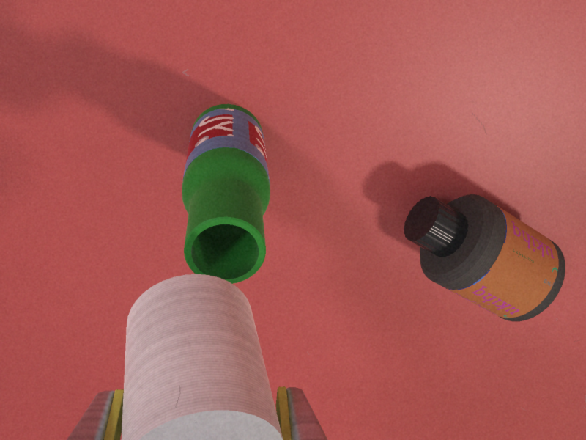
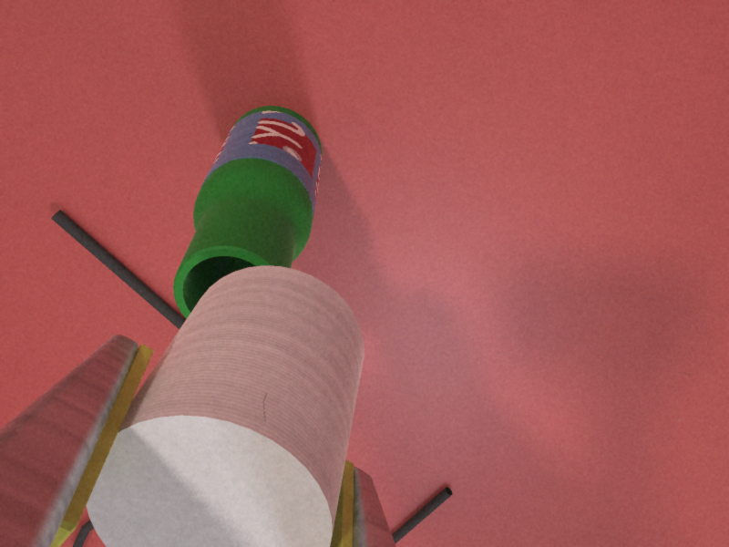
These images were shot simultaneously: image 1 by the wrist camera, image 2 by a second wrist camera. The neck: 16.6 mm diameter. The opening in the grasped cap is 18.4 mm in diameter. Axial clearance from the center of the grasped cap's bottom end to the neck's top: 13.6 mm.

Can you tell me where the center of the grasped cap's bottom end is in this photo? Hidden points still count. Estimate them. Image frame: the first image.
(190, 322)

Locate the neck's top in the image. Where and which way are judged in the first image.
(225, 252)

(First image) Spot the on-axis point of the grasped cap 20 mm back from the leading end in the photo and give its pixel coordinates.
(199, 409)

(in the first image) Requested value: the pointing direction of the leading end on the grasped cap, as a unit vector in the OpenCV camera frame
[-0.22, -0.52, 0.83]

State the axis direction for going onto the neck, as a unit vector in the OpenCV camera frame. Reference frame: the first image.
[-0.09, -0.51, 0.85]

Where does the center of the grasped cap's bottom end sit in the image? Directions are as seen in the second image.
(277, 343)

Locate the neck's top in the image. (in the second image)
(228, 295)

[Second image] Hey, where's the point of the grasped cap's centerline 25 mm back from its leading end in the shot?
(222, 480)

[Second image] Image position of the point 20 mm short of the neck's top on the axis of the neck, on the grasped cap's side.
(200, 383)

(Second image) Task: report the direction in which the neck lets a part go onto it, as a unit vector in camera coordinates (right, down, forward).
[0.00, -0.51, 0.86]

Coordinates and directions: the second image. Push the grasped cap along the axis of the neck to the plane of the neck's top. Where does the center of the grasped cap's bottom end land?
(287, 288)

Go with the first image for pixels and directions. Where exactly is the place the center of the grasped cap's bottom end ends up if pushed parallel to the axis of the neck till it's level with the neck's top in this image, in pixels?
(195, 278)

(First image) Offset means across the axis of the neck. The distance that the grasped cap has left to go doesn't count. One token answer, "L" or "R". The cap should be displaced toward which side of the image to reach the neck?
R

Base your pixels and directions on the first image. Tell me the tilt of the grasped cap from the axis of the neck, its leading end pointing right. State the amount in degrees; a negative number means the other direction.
-7

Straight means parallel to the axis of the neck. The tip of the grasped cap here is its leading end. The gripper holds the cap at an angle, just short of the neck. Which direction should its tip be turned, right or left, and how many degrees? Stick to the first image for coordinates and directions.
Right, 7 degrees

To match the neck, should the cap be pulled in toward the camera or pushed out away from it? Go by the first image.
Pulled in

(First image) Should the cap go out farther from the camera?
No

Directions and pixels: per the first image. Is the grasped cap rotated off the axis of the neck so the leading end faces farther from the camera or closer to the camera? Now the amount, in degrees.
0 degrees
